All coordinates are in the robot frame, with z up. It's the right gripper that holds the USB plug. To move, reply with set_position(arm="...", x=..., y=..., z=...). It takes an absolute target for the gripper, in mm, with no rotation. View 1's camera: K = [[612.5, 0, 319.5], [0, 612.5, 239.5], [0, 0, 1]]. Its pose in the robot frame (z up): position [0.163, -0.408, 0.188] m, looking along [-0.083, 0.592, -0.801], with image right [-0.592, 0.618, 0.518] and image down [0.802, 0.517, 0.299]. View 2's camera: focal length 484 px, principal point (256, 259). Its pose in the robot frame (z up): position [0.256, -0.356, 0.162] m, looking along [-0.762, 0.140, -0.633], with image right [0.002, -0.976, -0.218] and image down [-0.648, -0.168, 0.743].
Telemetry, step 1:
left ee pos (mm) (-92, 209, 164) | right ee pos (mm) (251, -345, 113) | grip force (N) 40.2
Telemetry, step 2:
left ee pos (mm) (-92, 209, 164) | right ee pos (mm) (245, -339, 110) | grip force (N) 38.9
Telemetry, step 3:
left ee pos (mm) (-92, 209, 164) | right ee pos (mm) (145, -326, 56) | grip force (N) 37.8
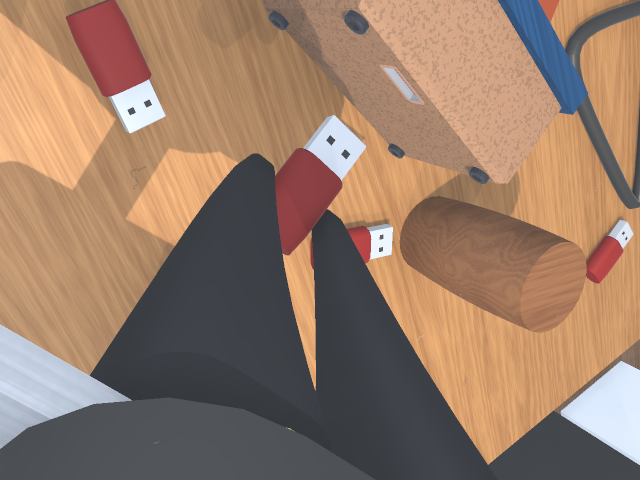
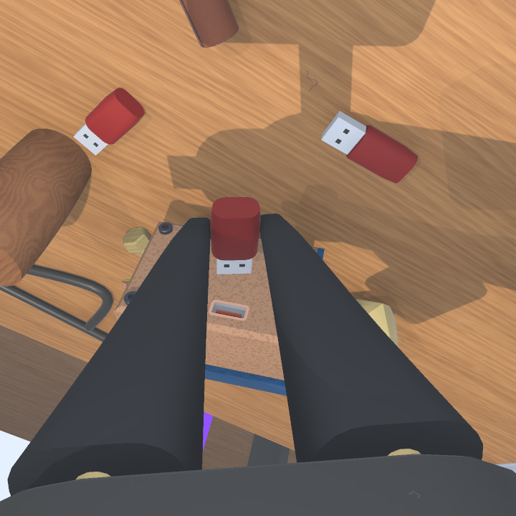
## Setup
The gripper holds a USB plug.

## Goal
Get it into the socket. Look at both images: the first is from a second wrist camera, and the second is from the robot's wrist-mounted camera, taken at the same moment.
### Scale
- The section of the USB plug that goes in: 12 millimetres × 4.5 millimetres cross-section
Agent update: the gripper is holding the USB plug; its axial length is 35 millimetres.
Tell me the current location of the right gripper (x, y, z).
(145, -326, 56)
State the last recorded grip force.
37.8 N
